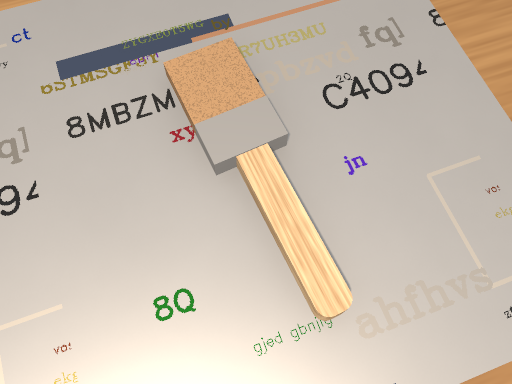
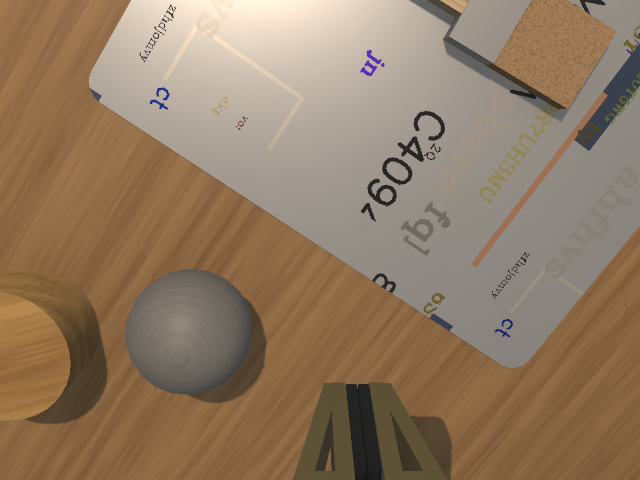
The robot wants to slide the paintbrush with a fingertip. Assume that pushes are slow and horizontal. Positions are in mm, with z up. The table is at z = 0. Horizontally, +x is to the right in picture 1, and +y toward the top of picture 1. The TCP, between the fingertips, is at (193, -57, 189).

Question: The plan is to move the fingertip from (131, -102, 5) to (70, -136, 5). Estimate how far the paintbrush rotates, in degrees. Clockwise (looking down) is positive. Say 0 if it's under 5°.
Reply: 22
